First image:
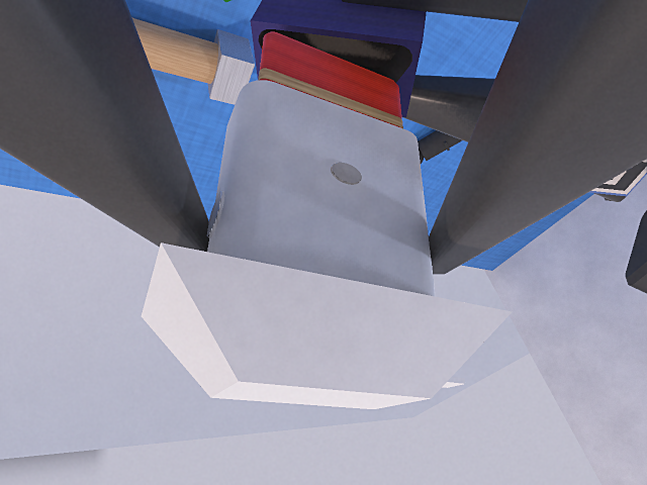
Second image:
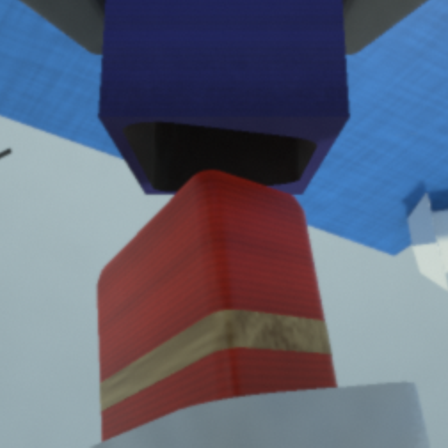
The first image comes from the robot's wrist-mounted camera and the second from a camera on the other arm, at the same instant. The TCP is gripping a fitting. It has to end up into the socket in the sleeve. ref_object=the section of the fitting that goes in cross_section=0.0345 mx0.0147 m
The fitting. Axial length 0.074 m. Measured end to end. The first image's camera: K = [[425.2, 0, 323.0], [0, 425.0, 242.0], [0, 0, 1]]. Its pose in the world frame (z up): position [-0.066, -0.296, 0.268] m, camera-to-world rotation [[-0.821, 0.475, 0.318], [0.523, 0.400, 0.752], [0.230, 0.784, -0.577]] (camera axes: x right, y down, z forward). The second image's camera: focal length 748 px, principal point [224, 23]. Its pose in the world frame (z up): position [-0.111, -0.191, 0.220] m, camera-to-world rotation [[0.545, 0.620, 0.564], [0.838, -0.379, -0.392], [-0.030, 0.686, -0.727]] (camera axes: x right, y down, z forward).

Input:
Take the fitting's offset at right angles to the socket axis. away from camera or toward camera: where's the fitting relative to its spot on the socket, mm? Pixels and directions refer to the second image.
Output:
away from camera, 1 mm
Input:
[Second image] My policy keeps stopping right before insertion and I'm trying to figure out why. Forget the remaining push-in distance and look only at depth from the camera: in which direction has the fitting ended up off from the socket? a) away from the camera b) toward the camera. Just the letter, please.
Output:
a
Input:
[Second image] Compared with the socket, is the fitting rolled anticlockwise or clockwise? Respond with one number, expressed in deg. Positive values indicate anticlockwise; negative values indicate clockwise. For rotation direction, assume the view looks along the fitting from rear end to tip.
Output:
-25
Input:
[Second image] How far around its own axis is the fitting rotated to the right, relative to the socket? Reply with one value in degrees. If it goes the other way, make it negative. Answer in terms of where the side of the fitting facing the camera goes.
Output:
25
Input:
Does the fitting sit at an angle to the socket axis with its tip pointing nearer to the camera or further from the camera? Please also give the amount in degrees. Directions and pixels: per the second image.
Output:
Further, 11°
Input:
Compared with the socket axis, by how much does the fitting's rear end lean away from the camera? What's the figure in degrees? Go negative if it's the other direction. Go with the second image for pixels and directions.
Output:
-11
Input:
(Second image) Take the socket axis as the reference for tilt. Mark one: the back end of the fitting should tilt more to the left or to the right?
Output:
left
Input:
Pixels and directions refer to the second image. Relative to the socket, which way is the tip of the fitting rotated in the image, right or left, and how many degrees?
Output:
Left, 7 degrees
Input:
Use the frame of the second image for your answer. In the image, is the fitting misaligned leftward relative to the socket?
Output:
Yes
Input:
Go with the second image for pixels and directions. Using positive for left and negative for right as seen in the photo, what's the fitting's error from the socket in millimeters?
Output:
+2 mm
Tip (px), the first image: [324, 79]
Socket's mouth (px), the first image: [333, 72]
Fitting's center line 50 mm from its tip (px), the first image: [321, 265]
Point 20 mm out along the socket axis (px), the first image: [317, 121]
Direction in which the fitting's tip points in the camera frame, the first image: [0.01, -0.89, 0.46]
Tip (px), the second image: [201, 230]
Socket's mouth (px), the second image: [224, 164]
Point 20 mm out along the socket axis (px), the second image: [224, 360]
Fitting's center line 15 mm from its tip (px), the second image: [218, 379]
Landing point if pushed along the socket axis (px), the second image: [202, 166]
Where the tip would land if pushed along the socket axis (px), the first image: [330, 62]
